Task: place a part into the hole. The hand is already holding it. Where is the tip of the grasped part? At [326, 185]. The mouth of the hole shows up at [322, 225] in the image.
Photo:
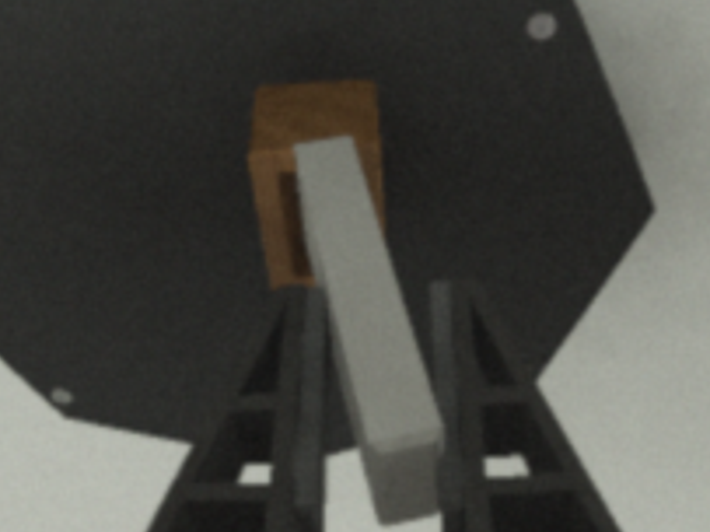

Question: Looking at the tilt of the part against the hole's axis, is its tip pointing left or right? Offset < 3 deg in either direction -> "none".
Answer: Left
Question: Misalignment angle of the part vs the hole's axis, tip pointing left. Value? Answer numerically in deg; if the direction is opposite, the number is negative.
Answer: 10.1
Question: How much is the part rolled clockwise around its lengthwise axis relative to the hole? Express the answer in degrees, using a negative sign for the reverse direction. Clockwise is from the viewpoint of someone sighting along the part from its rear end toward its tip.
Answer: 0.3
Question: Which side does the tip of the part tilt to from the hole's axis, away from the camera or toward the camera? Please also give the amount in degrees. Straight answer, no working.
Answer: Toward, 1.2 deg
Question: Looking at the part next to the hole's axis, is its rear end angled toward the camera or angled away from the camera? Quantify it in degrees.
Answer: Away, 1.2 deg
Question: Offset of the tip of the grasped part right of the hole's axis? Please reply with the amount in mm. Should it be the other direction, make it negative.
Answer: 0.6
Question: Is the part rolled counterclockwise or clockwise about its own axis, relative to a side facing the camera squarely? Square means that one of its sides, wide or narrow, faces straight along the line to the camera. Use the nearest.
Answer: Clockwise
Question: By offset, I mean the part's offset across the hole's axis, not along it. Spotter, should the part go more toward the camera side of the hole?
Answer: No
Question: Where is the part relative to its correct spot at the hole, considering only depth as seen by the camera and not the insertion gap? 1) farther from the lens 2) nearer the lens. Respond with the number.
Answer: 2
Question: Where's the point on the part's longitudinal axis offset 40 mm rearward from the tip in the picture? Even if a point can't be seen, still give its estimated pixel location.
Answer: [395, 436]
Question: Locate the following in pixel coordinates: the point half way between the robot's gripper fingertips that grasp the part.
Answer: [379, 303]
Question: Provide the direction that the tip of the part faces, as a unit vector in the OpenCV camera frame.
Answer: [-0.28, -0.64, 0.71]
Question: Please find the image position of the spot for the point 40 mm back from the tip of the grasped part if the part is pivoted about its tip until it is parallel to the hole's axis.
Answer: [328, 437]
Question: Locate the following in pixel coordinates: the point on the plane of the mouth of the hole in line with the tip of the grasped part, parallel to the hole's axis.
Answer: [326, 181]
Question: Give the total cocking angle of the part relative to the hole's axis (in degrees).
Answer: 10.2 deg
